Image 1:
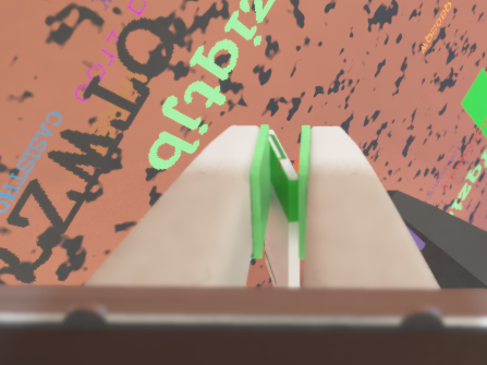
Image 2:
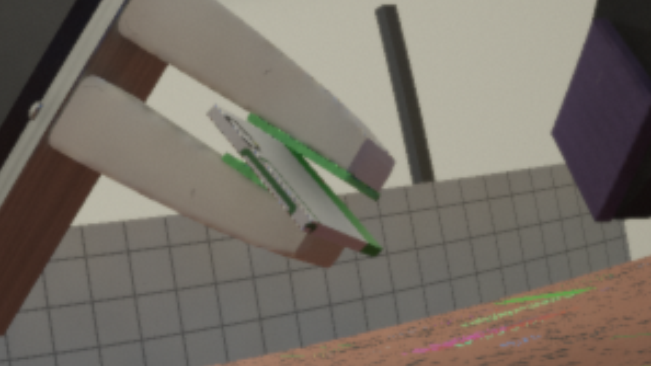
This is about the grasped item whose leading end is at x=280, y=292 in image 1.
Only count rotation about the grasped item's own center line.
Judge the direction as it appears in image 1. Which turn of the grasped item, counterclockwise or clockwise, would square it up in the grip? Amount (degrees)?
Clockwise, 15°
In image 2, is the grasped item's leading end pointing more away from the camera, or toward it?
Toward
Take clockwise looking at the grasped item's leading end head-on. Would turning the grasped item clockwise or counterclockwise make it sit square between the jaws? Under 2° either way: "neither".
Counterclockwise
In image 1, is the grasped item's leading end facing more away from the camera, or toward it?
Away
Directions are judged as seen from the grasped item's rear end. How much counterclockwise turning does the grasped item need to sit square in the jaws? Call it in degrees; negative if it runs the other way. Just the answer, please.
-15
